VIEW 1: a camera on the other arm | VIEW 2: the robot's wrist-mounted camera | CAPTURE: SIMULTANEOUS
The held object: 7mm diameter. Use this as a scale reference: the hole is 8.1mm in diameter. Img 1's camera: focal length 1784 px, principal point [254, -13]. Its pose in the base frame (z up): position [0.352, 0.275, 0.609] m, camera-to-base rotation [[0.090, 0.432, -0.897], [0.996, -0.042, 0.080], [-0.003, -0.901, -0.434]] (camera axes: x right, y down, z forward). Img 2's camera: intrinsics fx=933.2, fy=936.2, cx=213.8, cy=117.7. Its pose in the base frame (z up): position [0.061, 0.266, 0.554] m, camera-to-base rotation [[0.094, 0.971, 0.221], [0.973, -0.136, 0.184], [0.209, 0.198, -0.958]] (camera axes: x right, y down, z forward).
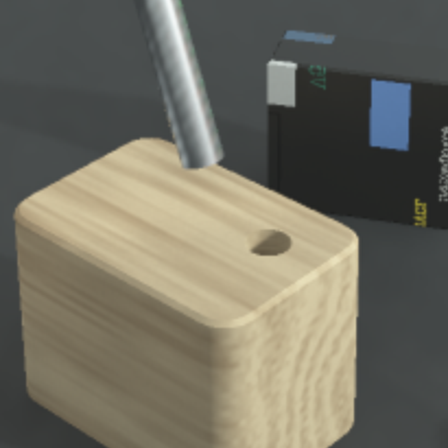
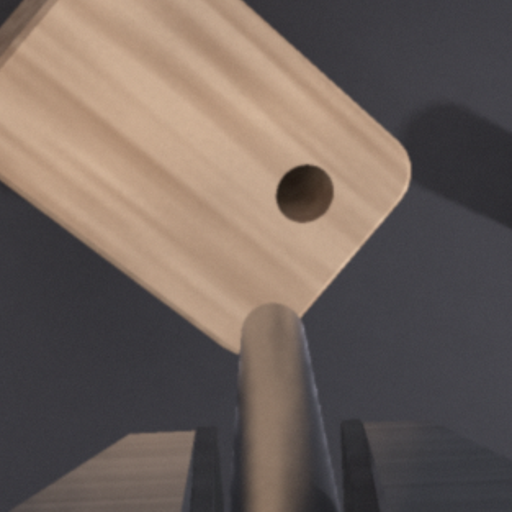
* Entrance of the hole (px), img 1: [268, 242]
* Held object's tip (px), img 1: [202, 160]
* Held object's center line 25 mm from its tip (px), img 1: [161, 14]
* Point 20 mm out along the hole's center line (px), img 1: [268, 140]
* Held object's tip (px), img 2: [272, 334]
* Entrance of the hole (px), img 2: [305, 193]
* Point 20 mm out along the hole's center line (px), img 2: [358, 242]
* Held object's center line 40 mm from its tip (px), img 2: [282, 482]
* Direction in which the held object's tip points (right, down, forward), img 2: [0.05, -0.02, 1.00]
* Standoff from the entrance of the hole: 22 mm
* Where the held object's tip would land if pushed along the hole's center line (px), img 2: [228, 265]
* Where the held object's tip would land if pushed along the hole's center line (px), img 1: [204, 274]
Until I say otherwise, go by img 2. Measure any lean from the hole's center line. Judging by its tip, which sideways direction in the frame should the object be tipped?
Left
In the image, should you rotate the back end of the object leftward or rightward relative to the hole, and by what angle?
Rightward, 15°
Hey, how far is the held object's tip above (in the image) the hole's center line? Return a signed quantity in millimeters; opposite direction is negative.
-9
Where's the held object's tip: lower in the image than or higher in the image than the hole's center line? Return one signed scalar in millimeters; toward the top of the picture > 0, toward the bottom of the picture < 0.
-9
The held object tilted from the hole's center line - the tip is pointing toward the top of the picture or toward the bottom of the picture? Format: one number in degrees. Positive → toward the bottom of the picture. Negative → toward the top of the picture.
10
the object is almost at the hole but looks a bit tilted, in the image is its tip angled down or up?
its tip is angled down.
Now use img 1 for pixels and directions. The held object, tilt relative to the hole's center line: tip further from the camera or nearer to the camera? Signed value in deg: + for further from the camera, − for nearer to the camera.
-11
